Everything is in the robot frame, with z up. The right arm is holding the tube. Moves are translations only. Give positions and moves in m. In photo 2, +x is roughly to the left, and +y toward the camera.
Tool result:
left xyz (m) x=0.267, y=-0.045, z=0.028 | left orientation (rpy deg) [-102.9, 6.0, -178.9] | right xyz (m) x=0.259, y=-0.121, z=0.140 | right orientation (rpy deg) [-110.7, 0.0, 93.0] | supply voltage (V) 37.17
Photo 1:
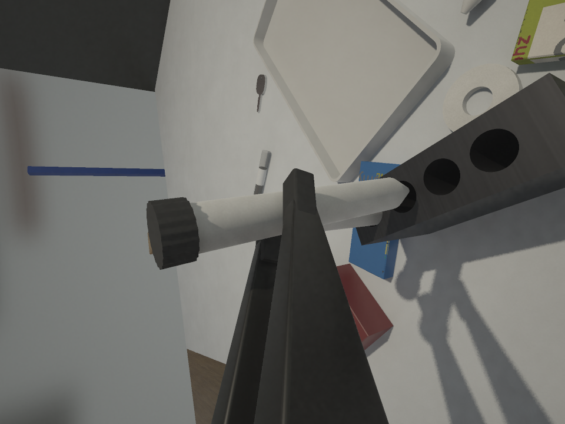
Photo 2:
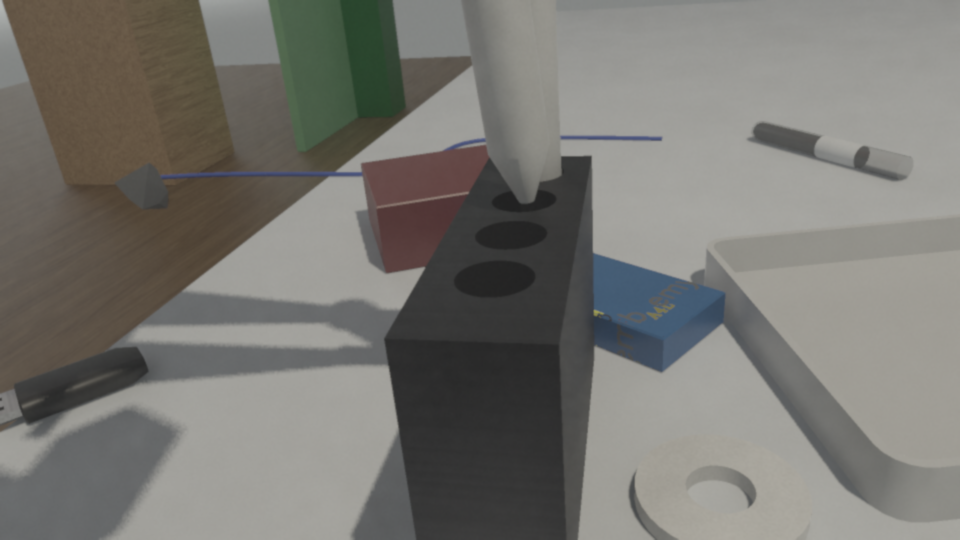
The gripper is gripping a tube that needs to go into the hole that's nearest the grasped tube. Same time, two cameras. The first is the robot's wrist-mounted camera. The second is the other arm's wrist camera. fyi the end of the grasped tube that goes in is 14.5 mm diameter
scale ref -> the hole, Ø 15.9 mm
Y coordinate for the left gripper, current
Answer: -0.045 m

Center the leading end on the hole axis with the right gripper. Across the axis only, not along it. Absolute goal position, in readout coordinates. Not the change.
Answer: x=0.260, y=-0.126, z=0.140

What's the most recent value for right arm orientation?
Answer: [-110.7, 0.0, 93.0]
